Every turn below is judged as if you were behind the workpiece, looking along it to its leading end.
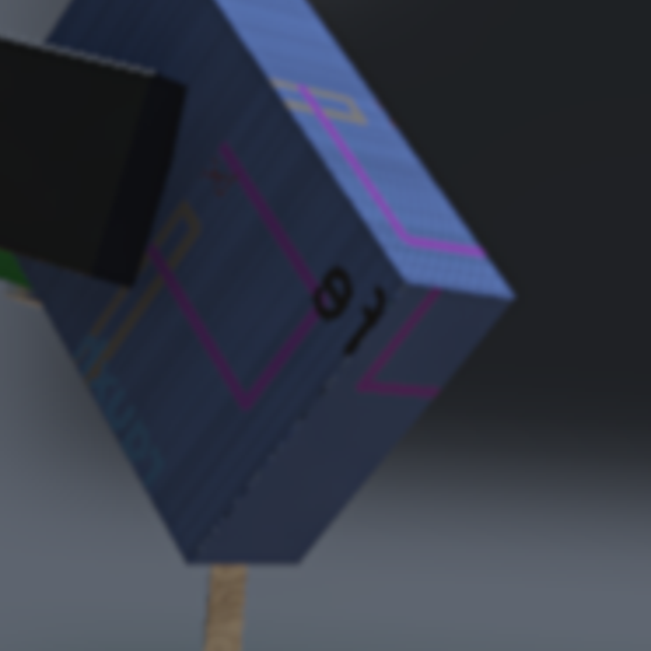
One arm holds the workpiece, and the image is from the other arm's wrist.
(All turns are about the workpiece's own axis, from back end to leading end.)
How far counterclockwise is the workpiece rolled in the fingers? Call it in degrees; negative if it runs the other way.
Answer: -9
